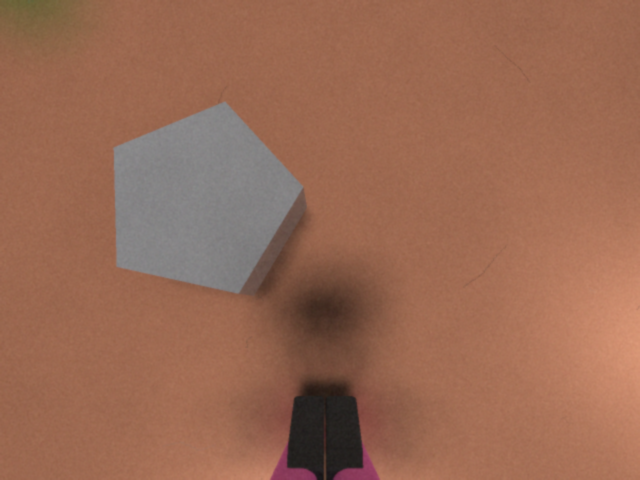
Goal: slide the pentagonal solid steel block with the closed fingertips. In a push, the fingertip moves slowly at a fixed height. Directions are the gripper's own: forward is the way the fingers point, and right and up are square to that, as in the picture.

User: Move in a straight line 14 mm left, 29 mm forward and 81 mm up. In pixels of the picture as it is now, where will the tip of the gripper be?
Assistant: [281, 136]

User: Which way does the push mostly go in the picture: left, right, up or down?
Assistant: up

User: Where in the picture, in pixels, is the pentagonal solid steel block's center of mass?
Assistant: [211, 207]

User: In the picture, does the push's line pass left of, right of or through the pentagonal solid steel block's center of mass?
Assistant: Right of it

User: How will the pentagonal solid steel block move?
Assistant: It slides, and turns counterclockwise by about 35° (seen from above).

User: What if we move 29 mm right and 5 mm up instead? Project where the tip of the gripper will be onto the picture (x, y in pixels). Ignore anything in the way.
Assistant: [425, 404]
